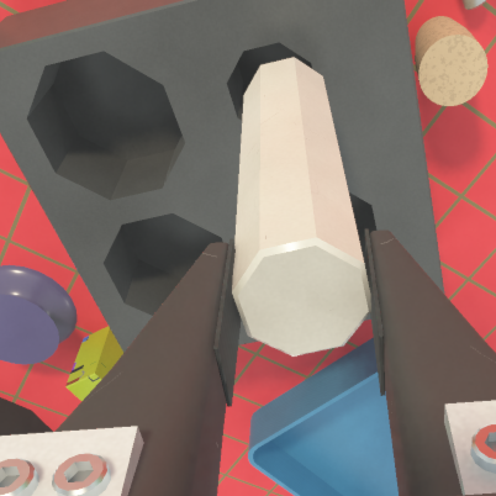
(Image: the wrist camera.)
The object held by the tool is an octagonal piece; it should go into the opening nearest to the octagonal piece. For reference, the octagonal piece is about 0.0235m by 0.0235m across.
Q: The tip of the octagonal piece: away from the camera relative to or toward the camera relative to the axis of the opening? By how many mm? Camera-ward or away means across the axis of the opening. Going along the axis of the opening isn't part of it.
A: Toward, 3.3 mm

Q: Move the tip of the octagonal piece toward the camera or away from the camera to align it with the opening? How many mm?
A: Away, 3.3 mm

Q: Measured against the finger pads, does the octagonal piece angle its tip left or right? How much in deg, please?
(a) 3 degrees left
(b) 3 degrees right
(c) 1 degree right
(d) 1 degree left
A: a

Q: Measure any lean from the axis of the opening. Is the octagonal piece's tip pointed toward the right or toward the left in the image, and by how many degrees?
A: Toward the left, 2°

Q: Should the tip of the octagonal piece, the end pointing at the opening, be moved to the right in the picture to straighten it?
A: Yes

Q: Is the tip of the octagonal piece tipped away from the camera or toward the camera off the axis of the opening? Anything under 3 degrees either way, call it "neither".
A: neither

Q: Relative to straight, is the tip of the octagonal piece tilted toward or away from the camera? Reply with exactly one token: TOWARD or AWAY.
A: AWAY

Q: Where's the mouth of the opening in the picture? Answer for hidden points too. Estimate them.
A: (273, 91)

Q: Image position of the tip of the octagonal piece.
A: (287, 101)

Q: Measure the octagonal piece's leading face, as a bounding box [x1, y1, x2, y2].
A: [248, 61, 325, 138]

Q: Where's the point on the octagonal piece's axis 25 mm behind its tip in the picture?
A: (289, 132)

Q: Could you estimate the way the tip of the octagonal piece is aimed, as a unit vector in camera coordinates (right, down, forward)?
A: [-0.08, -0.64, 0.77]

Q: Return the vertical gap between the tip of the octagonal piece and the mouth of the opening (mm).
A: 16.1 mm

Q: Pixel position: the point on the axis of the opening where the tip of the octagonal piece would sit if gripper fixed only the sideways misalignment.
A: (271, 110)

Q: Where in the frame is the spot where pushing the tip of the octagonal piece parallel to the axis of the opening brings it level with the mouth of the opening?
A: (288, 82)
